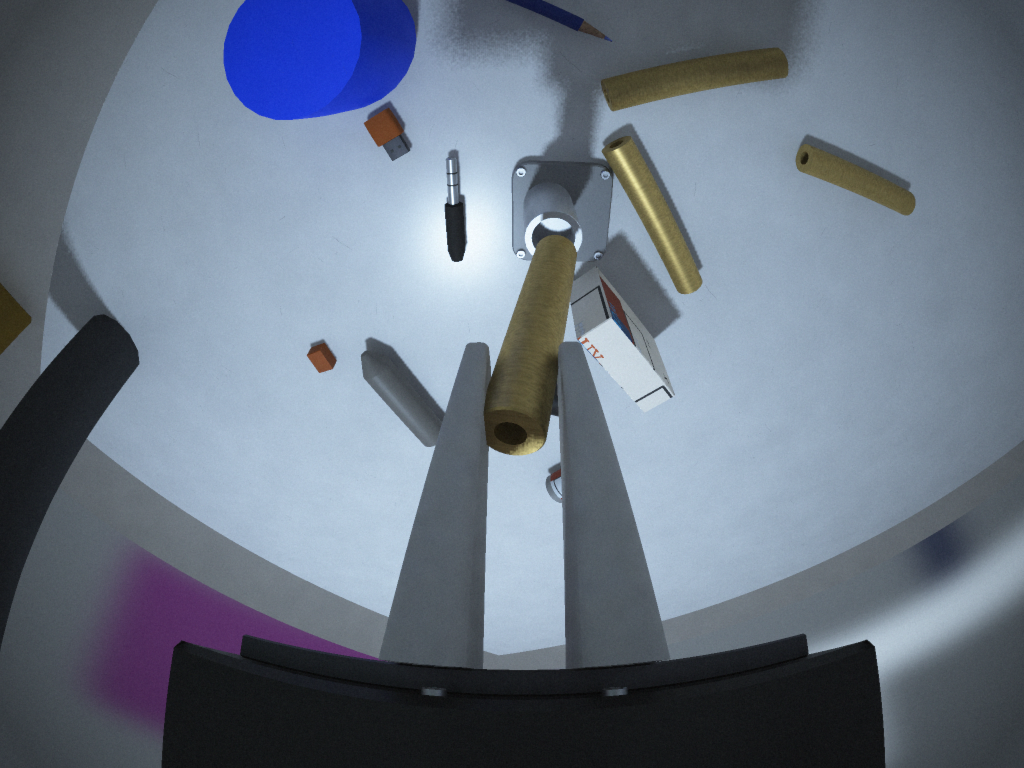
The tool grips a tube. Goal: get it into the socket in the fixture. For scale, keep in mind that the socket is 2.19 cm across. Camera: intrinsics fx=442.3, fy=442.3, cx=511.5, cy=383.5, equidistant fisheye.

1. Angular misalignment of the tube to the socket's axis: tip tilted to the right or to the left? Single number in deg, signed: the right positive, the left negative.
10
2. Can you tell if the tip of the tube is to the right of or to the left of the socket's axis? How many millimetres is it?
0 mm
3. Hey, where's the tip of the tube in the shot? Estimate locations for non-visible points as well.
[555, 254]
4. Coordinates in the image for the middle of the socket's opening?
[553, 238]
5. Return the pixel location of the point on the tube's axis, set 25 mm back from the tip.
[549, 279]
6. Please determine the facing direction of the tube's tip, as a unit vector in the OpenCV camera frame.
[0.19, -0.66, 0.72]
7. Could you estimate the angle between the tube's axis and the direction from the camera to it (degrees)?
26 degrees
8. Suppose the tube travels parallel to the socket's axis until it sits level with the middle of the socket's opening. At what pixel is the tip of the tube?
[553, 238]
